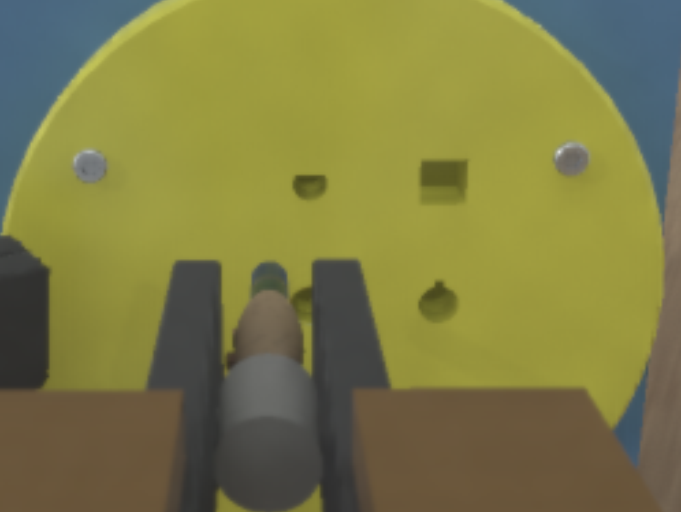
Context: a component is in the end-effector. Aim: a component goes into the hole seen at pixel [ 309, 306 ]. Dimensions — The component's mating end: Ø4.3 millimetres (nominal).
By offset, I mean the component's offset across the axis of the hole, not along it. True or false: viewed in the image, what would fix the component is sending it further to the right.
True
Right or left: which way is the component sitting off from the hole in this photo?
left
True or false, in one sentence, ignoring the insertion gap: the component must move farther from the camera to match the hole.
True, it must move farther from the camera.
